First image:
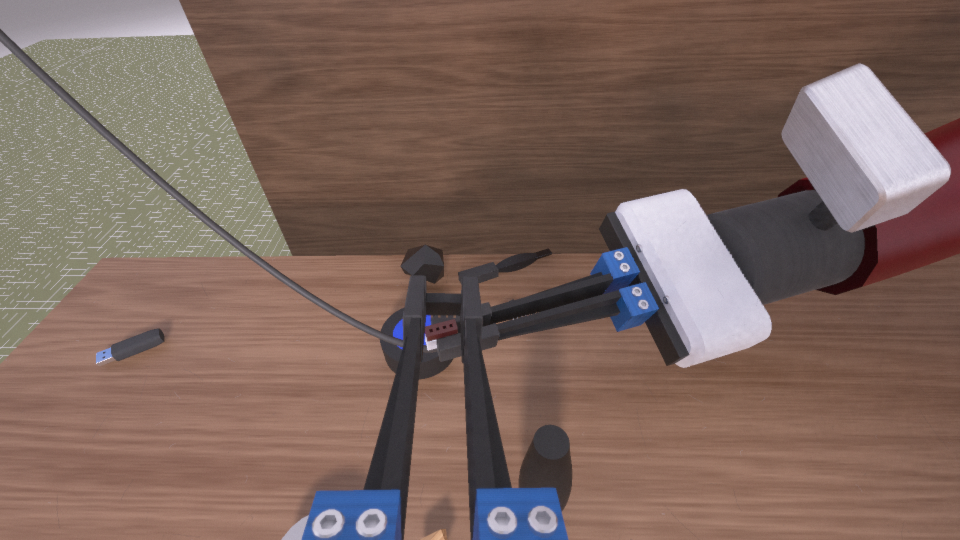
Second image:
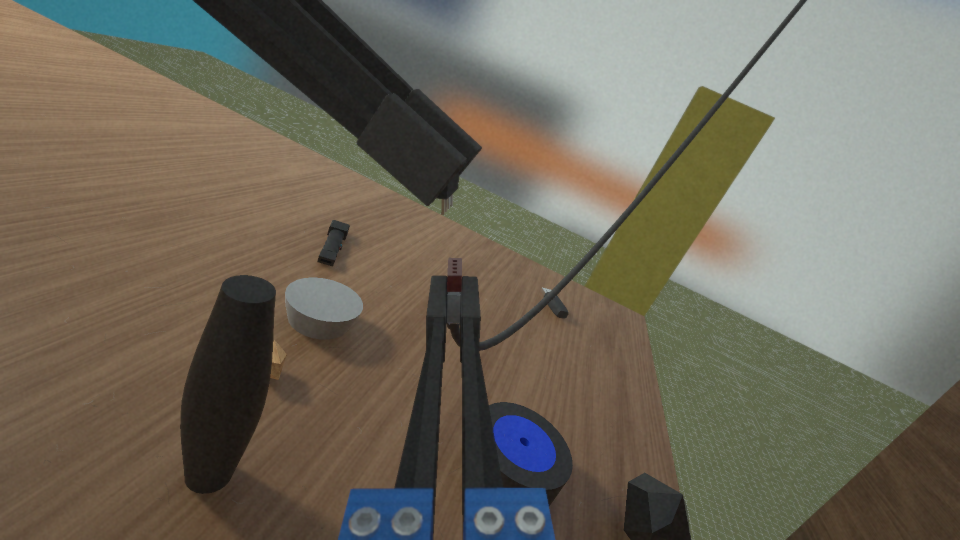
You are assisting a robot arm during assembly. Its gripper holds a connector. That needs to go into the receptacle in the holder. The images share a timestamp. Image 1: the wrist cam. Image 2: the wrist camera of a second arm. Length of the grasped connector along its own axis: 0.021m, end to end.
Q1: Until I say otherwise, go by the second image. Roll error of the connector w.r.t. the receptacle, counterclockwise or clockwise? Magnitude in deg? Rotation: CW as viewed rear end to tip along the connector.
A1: Clockwise, 16°
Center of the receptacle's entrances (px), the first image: x=441, y=327
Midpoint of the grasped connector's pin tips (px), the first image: x=443, y=316
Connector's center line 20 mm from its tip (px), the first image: x=443, y=298
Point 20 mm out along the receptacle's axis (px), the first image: x=441, y=313
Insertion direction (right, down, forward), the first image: [-0.08, 0.46, 0.88]
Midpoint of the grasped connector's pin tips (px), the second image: x=447, y=210
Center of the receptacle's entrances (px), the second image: x=454, y=266
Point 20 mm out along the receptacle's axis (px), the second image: x=456, y=220
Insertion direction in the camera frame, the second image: [-0.05, 0.89, 0.45]
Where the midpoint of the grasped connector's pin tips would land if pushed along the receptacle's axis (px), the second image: x=446, y=265
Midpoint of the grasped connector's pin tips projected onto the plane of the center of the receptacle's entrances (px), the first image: x=442, y=334

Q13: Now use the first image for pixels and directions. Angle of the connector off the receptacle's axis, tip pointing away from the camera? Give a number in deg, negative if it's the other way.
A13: 0
